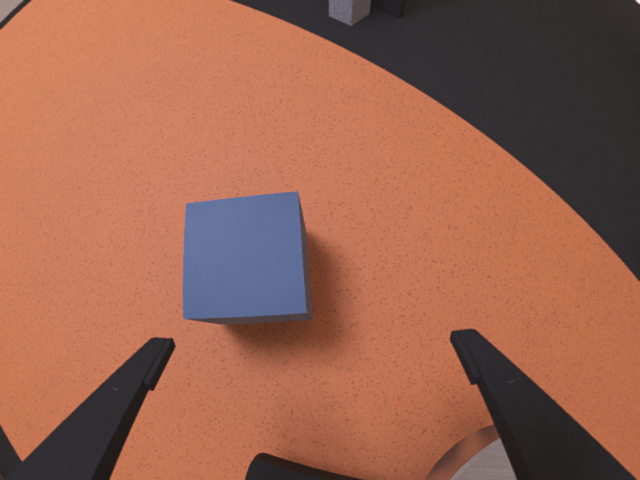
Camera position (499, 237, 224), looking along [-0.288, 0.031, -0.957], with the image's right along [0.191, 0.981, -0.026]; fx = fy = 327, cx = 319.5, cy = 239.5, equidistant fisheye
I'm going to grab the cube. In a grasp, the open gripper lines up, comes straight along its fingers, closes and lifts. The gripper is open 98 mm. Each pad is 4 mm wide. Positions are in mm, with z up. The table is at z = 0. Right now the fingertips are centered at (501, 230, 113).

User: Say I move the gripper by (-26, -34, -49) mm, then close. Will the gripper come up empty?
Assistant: No

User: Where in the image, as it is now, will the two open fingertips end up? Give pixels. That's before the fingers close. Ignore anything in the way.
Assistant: (155, 300) and (337, 299)

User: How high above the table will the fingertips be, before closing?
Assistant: 63 mm

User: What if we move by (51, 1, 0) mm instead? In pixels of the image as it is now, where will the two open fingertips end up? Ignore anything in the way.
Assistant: (205, 474) and (475, 462)

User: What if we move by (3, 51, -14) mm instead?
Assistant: (316, 329) and (540, 308)

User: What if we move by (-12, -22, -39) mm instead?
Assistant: (168, 323) and (369, 322)

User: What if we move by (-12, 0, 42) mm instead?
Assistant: (100, 291) and (499, 280)

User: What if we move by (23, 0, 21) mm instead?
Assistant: (158, 415) and (488, 406)

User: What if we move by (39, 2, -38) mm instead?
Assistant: (229, 420) and (441, 412)

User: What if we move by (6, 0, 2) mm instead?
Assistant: (175, 359) and (455, 352)

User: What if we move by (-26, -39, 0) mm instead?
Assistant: (91, 288) and (326, 287)
